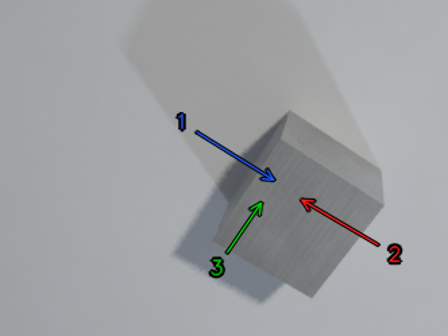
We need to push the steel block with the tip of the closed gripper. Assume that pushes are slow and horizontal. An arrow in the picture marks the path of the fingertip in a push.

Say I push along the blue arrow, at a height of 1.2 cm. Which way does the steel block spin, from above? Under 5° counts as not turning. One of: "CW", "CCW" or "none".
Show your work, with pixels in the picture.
The push goes from (196, 132) to (273, 179).
In the picture, it goes mostly right.
The center of mass is at (300, 203). Projected to the push's height, it's at (302, 196).
The push's line passes through the center of mass.
Pushing right, through the center of mass, slides it with almost no turn.
Answer: none
